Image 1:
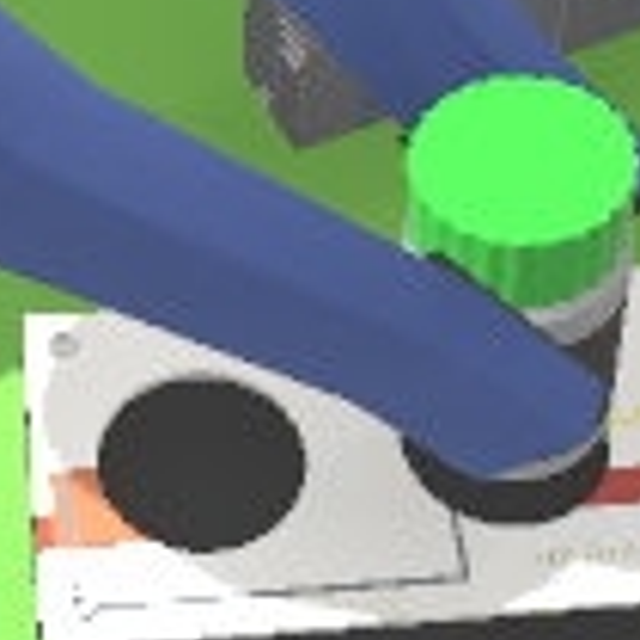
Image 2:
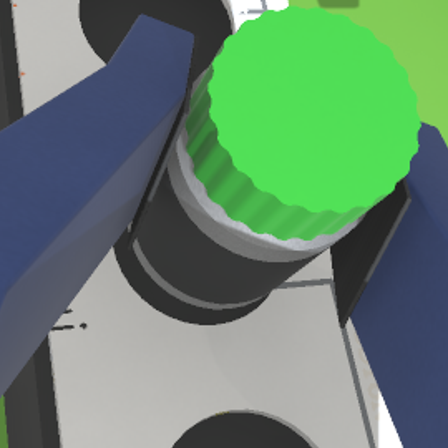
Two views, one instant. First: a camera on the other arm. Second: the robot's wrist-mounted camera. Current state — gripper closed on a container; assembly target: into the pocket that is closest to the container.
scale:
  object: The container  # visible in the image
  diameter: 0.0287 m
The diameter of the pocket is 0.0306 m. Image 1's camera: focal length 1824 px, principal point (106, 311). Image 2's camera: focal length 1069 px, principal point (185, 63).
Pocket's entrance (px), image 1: (504, 433)
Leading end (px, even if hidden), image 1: (505, 401)
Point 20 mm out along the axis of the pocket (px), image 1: (525, 355)
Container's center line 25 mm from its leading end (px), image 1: (513, 292)
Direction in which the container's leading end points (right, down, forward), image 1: [0.13, 0.61, 0.78]
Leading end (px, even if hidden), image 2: (211, 223)
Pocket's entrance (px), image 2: (199, 236)
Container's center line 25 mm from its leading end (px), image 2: (255, 174)
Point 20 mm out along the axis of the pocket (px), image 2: (234, 189)
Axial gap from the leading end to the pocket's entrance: 8.0 mm
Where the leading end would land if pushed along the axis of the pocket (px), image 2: (198, 241)
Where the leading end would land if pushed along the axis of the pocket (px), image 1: (497, 432)
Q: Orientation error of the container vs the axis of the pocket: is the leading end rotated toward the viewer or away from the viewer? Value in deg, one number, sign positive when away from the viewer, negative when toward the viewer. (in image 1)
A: 0
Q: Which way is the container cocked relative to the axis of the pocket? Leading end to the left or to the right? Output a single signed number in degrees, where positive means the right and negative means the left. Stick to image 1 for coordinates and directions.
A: 6
